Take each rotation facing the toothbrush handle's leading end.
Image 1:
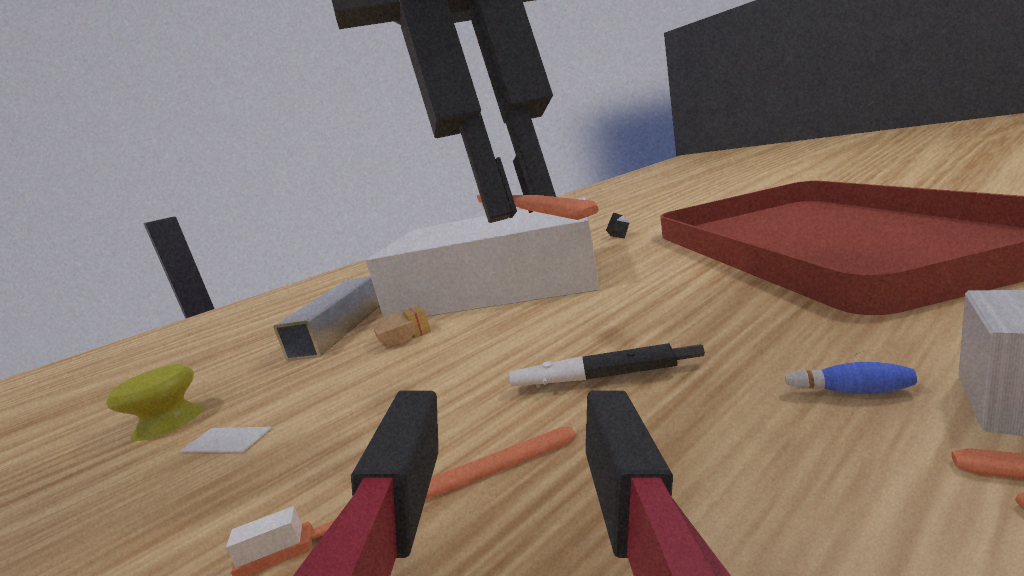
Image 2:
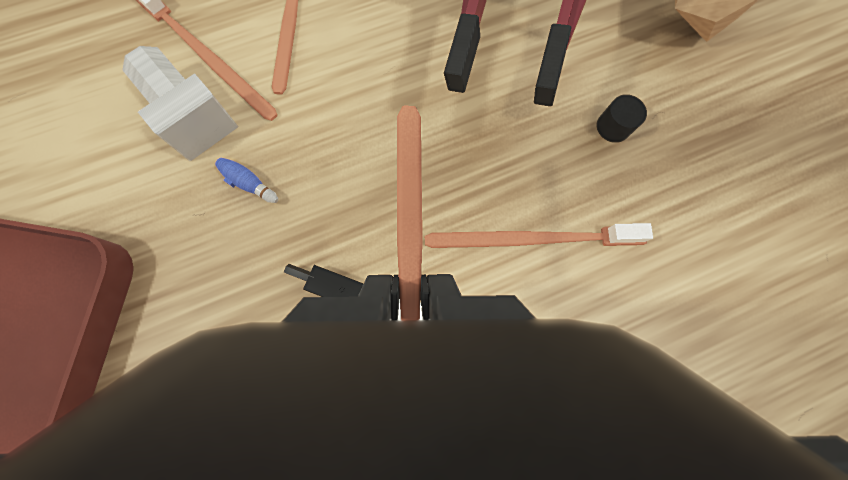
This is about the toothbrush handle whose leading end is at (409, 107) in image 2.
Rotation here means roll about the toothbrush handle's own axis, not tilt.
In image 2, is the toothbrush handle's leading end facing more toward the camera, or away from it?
away

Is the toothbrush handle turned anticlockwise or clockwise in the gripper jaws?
anticlockwise
